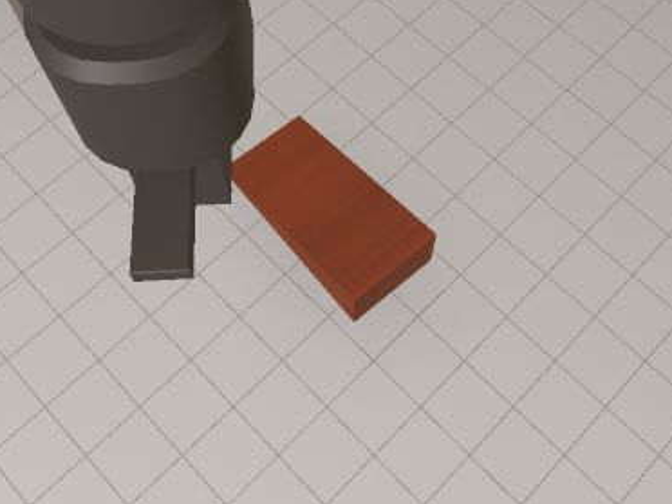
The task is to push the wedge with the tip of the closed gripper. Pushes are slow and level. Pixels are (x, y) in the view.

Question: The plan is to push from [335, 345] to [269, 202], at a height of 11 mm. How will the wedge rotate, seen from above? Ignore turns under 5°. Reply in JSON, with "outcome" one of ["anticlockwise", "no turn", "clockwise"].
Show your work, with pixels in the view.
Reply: In the view, it goes mostly up.
The center of mass is at [342, 225].
The push's line passes left of the center of mass.
Pushing up, left of the center of mass, turns it clockwise.
Answer: {"outcome": "clockwise"}
